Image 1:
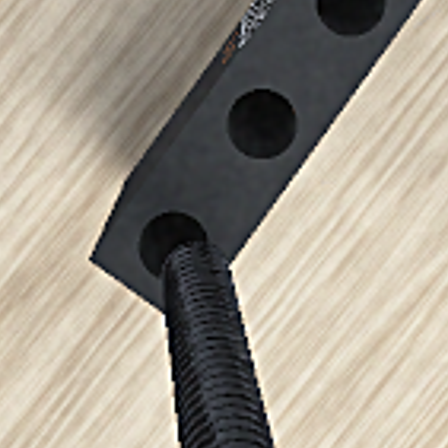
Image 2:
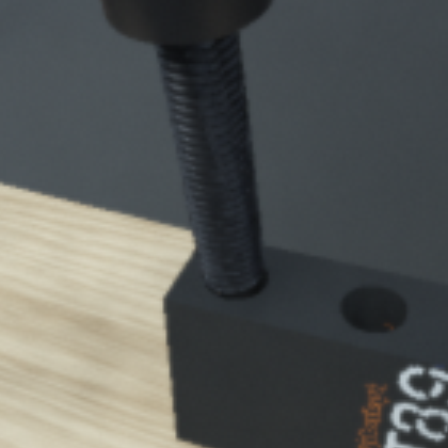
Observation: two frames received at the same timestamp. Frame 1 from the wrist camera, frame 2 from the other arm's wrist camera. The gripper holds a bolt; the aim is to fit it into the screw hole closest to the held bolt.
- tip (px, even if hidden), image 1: (195, 272)
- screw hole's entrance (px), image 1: (173, 246)
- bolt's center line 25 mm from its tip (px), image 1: (207, 341)
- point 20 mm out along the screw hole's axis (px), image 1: (164, 285)
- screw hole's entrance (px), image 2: (236, 277)
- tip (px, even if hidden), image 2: (232, 268)
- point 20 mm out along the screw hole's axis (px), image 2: (234, 213)
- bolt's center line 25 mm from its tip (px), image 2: (222, 197)
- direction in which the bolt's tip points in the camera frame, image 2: [0.19, 0.66, 0.73]
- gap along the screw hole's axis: 8.0 mm
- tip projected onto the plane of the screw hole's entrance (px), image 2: (233, 293)
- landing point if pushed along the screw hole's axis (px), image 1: (197, 256)

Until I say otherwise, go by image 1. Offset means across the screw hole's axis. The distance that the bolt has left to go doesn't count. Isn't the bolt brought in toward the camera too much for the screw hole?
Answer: No

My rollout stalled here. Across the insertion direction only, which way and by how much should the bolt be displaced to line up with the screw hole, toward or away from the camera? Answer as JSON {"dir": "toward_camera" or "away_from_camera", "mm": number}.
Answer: {"dir": "toward_camera", "mm": 1.2}

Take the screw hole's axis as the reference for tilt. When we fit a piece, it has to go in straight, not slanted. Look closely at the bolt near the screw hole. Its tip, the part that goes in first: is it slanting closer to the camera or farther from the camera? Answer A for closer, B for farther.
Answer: A

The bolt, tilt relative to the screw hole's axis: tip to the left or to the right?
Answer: left

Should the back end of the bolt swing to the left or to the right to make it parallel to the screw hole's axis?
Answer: left

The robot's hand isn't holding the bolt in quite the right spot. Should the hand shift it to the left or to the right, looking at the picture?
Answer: It should shift it to the left.

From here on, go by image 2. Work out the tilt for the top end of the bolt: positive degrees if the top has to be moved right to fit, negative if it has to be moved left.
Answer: +4°

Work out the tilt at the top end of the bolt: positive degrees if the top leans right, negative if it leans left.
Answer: -4°
